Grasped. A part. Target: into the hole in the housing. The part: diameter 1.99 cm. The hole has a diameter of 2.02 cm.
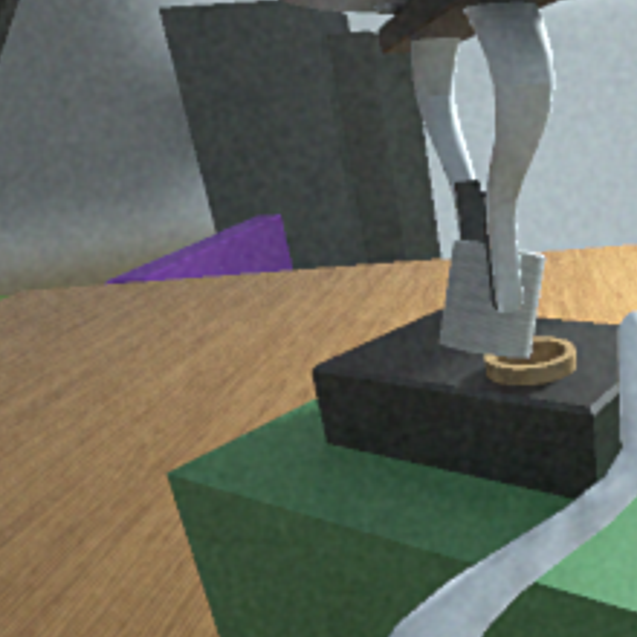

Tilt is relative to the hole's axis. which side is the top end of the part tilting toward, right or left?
right
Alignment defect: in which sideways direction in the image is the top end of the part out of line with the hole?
Right
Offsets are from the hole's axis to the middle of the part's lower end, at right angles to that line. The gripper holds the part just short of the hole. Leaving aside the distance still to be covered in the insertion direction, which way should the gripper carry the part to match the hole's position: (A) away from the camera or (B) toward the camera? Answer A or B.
A
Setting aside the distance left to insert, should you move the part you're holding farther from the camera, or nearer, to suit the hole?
Farther
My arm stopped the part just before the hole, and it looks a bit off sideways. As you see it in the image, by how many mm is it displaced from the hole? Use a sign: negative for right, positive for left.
+10.7 mm
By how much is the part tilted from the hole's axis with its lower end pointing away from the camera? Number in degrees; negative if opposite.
-13
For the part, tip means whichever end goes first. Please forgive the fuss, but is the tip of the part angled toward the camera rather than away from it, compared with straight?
Yes
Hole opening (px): (529, 351)
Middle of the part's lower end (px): (485, 348)
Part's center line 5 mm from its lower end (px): (488, 326)
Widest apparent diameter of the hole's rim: 73 px
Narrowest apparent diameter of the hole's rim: 24 px
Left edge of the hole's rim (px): (493, 355)
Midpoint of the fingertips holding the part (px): (491, 294)
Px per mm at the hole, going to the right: 3.6
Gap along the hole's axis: 14.5 mm
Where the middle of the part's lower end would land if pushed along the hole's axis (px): (492, 409)
